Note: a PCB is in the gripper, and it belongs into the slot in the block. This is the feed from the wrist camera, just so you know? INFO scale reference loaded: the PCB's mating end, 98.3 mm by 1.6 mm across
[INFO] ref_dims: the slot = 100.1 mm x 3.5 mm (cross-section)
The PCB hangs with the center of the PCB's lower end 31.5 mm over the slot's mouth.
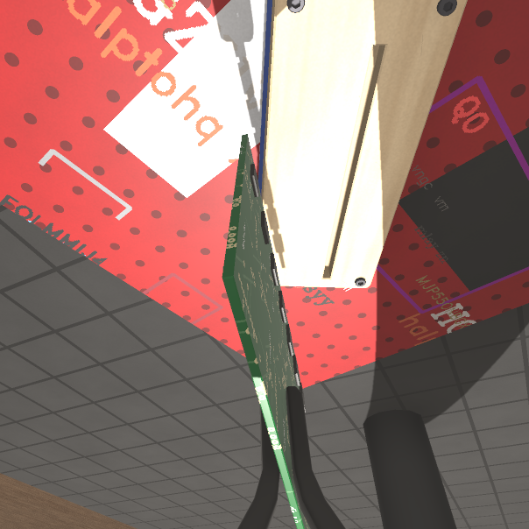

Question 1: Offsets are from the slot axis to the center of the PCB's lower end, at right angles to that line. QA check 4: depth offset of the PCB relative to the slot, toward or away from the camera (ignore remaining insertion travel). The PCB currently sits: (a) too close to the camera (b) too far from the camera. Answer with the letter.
b

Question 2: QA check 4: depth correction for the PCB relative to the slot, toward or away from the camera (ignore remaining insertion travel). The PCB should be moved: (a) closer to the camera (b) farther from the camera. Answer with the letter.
a
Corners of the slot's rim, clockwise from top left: (373, 48), (385, 48), (330, 277), (322, 277)

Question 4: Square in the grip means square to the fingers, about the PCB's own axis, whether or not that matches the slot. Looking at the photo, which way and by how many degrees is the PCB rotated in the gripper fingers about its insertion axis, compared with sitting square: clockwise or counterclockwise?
counterclockwise, 13°

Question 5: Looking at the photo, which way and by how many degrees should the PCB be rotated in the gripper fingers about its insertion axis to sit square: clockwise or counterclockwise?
clockwise, 13°
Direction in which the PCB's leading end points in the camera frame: [0.04, -0.49, 0.87]
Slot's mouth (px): (347, 187)
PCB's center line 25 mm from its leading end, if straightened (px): (279, 343)

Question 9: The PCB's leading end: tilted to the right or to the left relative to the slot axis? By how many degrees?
2 degrees left

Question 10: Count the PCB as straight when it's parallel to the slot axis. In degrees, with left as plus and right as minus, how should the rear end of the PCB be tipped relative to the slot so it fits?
+2°

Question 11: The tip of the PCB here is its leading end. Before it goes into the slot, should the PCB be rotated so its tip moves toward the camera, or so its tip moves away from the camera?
It should be rotated so its tip moves toward the camera.

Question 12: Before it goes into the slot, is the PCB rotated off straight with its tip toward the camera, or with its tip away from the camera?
It's rotated with its tip away from the camera.

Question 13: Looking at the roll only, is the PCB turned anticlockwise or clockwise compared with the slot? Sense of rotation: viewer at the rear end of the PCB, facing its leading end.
Anticlockwise
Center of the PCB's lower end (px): (275, 276)
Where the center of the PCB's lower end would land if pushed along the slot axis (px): (272, 215)
